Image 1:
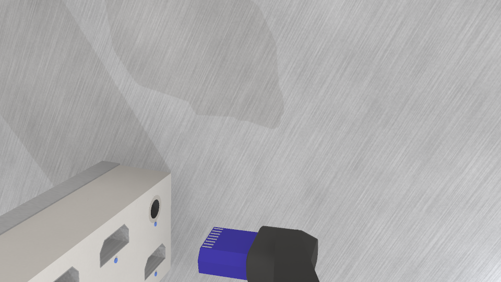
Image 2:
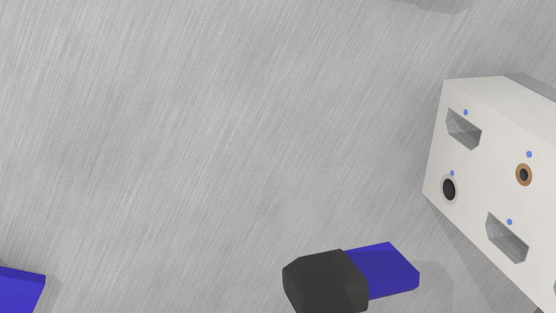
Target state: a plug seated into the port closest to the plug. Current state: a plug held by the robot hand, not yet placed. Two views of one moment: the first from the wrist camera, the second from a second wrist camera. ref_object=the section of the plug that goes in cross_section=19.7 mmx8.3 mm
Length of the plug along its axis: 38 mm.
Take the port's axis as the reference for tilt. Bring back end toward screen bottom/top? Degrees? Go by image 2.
Toward screen top, 3°

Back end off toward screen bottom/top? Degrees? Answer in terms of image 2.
Toward screen bottom, 3°

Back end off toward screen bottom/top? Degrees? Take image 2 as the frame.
Toward screen bottom, 3°

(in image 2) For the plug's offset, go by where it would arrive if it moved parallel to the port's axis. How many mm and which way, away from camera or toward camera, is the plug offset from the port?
4 mm away from the camera.

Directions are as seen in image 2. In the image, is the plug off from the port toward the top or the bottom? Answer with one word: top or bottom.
bottom

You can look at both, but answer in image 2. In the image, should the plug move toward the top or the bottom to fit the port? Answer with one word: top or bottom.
top

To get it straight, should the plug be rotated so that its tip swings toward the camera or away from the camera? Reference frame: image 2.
Away from the camera

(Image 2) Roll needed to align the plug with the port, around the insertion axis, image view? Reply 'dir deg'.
cw 7

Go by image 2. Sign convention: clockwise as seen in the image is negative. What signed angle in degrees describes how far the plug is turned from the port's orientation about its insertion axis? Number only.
7

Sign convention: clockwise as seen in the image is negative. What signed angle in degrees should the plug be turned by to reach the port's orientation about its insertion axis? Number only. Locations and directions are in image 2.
-7
